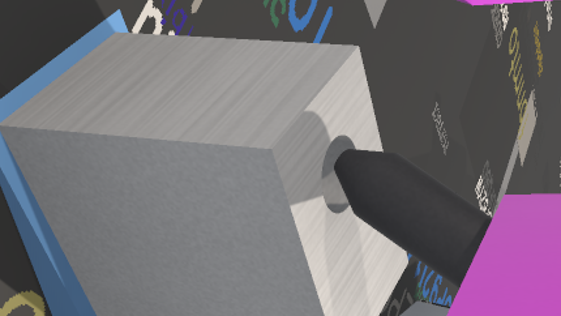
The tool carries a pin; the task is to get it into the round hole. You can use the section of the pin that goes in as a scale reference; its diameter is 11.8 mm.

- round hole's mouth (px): (340, 174)
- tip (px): (342, 160)
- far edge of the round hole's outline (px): (358, 175)
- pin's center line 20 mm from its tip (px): (443, 230)
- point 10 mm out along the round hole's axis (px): (397, 179)
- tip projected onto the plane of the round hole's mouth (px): (330, 159)
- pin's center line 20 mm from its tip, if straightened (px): (462, 170)

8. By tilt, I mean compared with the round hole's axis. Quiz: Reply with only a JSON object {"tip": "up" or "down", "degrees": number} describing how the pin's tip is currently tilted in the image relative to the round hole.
{"tip": "up", "degrees": 28}

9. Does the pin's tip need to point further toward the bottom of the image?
Yes

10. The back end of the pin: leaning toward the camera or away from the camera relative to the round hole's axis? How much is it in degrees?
away, 2°

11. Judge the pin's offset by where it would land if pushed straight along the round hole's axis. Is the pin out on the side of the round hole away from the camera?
No
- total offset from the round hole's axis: 4.5 mm
